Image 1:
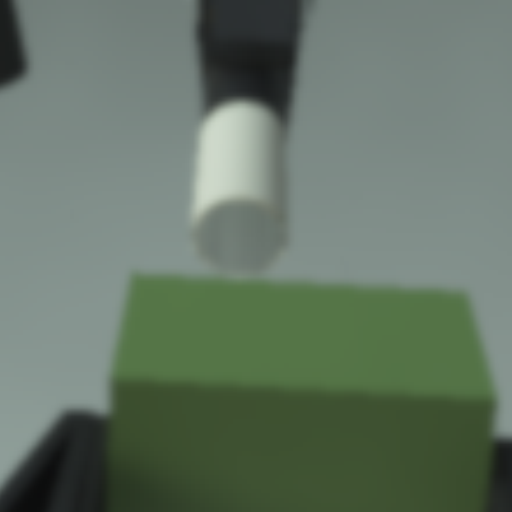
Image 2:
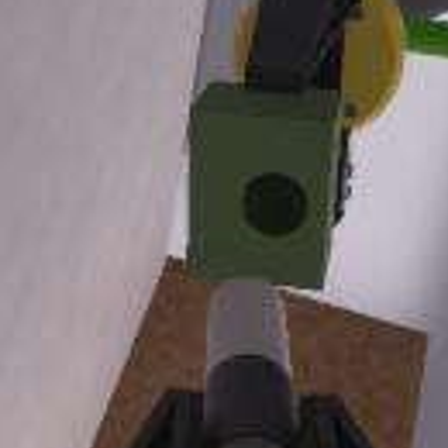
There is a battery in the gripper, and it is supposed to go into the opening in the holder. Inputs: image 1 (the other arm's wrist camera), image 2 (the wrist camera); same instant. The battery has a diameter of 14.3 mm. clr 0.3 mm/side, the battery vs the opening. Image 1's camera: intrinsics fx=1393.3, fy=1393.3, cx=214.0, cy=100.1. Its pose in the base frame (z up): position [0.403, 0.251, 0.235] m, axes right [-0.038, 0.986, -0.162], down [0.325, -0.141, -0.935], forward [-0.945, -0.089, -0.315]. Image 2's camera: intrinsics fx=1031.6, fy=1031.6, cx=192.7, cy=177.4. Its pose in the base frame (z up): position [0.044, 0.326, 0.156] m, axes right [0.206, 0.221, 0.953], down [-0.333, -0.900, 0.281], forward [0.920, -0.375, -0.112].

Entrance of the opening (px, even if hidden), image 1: [290, 368]
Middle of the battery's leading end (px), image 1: [240, 237]
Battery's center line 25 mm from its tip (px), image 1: [243, 150]
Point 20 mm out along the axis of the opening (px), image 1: [288, 292]
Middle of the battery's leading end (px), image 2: [246, 309]
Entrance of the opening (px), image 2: [274, 205]
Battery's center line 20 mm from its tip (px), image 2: [247, 365]
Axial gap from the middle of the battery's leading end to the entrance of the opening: 37.0 mm
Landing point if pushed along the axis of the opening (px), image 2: [272, 234]
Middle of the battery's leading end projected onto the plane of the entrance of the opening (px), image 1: [234, 366]
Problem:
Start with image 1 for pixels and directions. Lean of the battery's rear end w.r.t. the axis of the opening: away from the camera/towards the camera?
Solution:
Towards
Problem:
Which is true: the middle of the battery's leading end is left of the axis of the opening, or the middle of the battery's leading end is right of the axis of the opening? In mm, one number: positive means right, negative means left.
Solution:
-6.9
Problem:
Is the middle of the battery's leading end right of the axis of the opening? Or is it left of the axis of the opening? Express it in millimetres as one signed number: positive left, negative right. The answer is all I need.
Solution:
6.9
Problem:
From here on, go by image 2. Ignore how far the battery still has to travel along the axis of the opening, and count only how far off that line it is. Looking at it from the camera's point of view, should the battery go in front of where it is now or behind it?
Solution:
front
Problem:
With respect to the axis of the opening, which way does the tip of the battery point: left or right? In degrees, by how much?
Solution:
9° left
